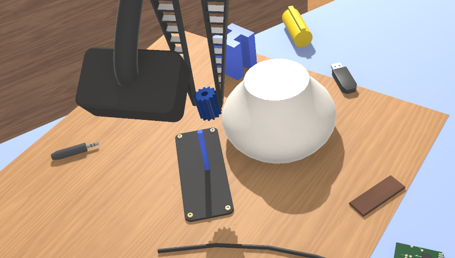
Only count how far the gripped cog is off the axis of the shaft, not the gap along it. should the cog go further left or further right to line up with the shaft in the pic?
further left
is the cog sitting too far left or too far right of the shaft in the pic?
too far right
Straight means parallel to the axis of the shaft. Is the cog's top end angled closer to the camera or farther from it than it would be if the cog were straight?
It's angled farther from the camera.
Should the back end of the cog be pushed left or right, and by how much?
Right, 6°
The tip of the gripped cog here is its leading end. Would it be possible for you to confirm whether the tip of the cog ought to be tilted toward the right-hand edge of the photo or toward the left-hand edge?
It ought to be tilted toward the left-hand edge.
